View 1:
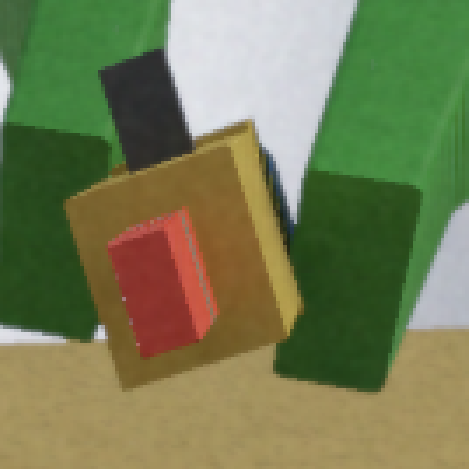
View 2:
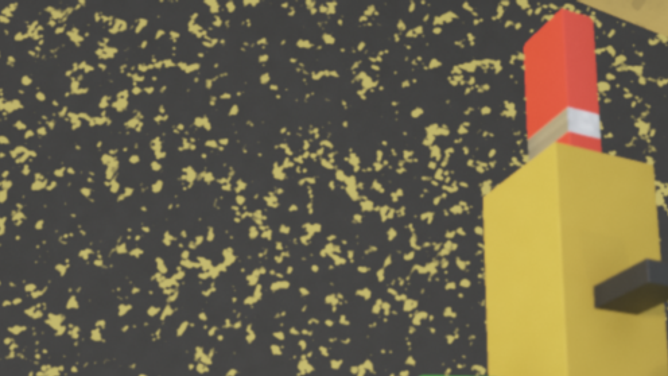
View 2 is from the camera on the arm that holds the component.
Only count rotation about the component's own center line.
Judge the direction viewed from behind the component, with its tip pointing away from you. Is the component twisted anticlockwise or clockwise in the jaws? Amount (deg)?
28.1° clockwise
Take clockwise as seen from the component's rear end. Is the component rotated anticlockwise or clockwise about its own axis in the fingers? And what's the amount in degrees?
28.1° clockwise
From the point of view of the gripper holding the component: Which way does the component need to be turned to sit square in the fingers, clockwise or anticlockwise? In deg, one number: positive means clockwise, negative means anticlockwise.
-28.1
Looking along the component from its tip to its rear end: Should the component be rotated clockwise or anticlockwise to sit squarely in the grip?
Clockwise
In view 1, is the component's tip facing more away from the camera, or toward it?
Toward
